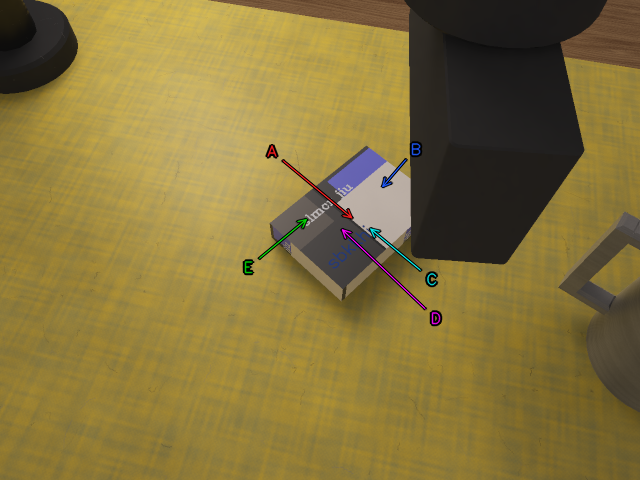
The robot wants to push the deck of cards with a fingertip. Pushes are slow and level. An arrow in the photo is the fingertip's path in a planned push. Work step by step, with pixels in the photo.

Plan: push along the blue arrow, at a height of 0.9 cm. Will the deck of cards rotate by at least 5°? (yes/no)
Center of mass: [354, 219]
Path: [405, 159] to [382, 186]
The line of the push goes through the center of mass.
That leaves almost no lever to turn it.
Answer: no
